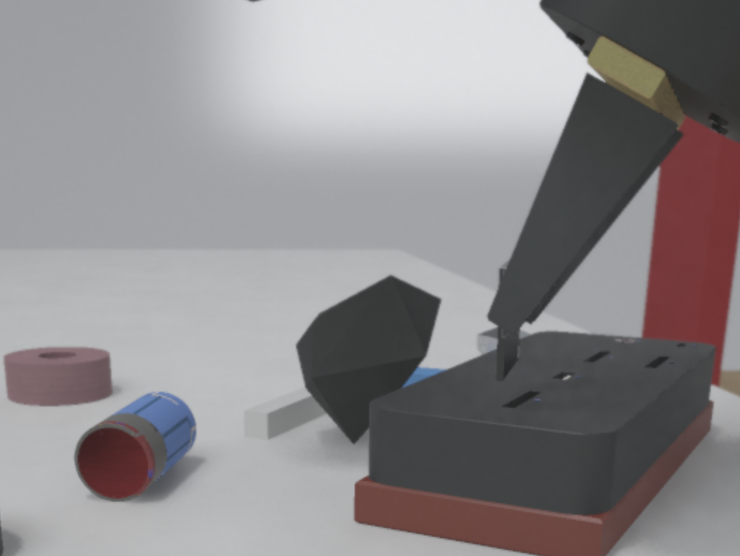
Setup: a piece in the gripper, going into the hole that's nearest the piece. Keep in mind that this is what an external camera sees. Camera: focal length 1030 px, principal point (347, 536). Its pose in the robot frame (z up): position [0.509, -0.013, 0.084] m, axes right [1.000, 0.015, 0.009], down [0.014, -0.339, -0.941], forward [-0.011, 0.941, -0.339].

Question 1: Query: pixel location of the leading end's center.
(507, 369)
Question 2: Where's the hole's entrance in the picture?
(522, 399)
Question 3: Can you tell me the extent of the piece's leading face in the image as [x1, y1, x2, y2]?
[496, 359, 518, 380]
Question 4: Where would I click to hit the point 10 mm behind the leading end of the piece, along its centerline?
(508, 336)
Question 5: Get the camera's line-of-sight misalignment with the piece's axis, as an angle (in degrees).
74.4
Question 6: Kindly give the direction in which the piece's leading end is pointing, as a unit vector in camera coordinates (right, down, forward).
[0.04, 0.91, 0.42]
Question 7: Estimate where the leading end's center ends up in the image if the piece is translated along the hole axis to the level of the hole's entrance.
(506, 400)
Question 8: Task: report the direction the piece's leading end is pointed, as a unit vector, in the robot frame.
[0.04, 0.09, -1.00]
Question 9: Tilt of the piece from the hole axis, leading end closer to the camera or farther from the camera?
Farther
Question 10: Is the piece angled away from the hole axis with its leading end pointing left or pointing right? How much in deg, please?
1.8 degrees right
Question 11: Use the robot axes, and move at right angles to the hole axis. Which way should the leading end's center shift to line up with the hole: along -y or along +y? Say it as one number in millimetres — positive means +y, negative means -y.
2
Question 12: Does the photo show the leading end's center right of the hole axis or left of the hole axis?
Left
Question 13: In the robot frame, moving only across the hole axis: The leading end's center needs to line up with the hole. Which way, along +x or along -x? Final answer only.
+x
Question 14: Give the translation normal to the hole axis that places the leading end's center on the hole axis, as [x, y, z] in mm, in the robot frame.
[5.2, 2.3, 0.0]
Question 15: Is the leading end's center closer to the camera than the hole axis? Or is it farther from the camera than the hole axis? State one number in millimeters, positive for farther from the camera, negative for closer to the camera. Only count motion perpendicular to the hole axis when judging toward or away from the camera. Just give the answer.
-3
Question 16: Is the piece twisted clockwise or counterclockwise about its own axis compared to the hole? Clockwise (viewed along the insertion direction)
Counterclockwise
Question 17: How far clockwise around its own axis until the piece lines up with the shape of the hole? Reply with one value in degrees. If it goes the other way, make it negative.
8.6
